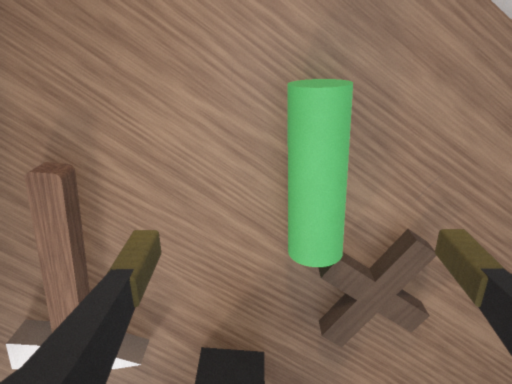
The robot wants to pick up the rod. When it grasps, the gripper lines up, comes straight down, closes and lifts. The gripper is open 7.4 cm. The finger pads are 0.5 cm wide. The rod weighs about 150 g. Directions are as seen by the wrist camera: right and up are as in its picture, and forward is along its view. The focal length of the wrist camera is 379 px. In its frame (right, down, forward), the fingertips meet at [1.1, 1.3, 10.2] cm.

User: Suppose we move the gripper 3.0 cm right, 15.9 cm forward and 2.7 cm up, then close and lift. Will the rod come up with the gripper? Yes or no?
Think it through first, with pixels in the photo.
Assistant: Open fingertips: [261, 172] and [369, 171]
Their height above the table: 2.3 cm
Way in: clear.
The fingers overlap it by 1.8 cm from their tips.
Width at the pads: 4.0 cm
Once gripped, the pads press on it about 10° from head-on.
Weight: about 150 g
Center of mass: [317, 175], 0.3 cm horizontally from the middle of where it's gripped
The pads can hold that.
Answer: Yes

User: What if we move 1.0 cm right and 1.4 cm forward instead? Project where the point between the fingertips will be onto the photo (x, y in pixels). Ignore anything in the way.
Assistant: [324, 235]

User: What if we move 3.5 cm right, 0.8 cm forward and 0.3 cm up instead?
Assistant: [415, 228]

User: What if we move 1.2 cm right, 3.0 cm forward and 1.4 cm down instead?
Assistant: [322, 270]

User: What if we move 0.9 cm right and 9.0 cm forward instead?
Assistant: [295, 218]

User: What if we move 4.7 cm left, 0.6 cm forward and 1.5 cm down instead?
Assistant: [130, 293]

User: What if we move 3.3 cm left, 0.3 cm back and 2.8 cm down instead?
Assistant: [173, 350]

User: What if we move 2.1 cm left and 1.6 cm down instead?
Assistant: [220, 300]
